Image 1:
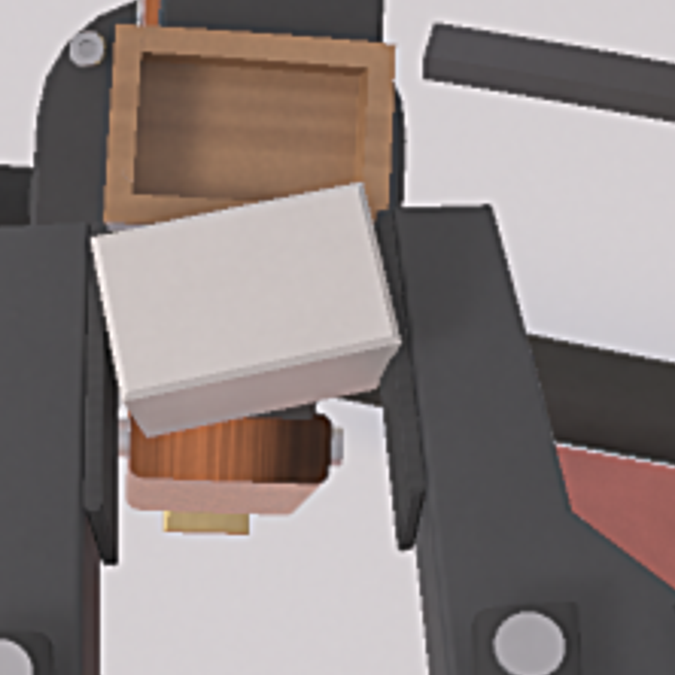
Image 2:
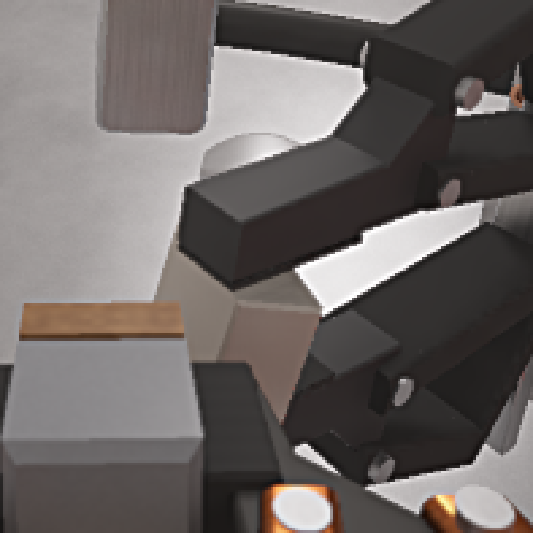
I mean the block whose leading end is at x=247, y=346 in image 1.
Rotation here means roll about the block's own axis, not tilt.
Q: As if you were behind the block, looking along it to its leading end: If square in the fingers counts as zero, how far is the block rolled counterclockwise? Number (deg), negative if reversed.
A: 9
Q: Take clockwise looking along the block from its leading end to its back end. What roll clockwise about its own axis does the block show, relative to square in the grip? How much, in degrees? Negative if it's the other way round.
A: 9
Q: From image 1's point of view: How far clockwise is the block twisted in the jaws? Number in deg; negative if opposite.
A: -9
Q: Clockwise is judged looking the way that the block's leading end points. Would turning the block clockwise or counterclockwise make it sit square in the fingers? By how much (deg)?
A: 9° clockwise
